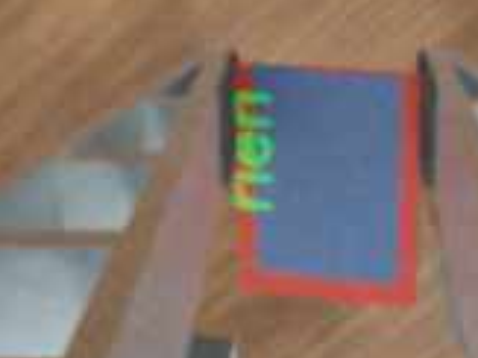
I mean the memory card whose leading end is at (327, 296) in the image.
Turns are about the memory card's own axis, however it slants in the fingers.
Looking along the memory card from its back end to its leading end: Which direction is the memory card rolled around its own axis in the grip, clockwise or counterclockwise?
clockwise
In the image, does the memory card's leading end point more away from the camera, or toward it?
away
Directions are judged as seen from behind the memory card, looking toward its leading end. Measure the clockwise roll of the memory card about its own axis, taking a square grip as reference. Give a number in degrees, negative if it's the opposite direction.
13
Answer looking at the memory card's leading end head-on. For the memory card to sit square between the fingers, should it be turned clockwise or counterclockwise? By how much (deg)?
clockwise, 13°
